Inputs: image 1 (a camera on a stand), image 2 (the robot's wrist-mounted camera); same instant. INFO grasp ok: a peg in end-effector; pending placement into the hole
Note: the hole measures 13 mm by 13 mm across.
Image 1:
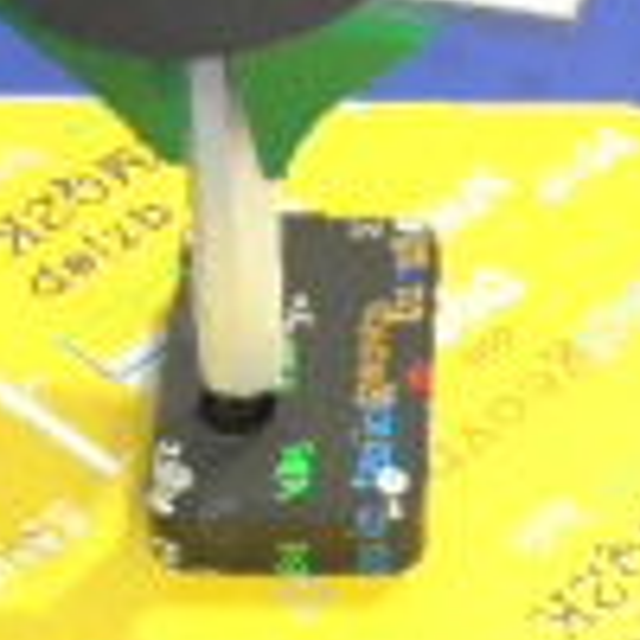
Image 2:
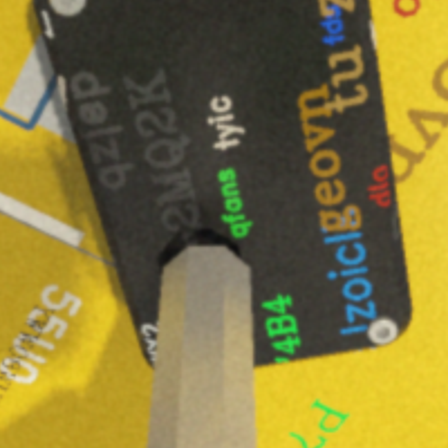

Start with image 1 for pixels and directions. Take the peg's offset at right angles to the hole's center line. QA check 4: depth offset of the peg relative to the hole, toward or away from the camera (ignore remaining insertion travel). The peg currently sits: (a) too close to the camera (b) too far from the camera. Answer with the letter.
b
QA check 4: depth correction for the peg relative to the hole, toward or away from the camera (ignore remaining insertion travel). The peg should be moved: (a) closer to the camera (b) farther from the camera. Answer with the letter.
a
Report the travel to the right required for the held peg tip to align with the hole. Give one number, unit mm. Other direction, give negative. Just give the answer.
-2
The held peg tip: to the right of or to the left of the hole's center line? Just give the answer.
right
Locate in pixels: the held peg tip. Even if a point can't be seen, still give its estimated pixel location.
[243, 367]
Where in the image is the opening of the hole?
[236, 407]
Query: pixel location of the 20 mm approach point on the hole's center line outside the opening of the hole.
[229, 316]
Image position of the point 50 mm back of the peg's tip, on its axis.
[225, 125]
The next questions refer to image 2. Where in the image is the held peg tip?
[206, 283]
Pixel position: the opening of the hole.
[200, 266]
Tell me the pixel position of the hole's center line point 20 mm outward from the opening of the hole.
[197, 342]
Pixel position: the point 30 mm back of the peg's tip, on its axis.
[203, 414]
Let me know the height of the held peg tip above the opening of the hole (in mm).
8 mm
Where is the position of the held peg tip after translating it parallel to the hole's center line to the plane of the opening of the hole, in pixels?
[207, 256]
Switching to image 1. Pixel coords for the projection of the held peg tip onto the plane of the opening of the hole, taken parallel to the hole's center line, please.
[246, 400]
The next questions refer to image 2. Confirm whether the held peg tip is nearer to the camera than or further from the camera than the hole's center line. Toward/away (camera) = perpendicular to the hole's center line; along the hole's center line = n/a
nearer
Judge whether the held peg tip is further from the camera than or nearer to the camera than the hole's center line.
nearer
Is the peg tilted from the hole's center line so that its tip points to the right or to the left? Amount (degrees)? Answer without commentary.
0.0°
